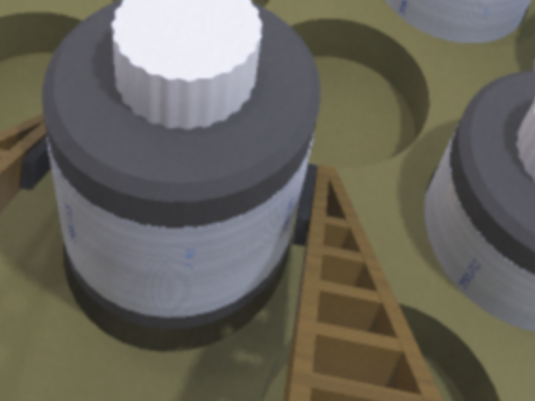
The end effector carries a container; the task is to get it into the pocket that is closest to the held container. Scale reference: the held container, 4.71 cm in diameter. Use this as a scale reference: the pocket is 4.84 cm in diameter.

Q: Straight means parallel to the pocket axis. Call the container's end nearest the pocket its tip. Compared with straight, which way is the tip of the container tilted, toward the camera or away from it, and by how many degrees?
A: Toward the camera, 3°
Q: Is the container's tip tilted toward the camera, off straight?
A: Yes.
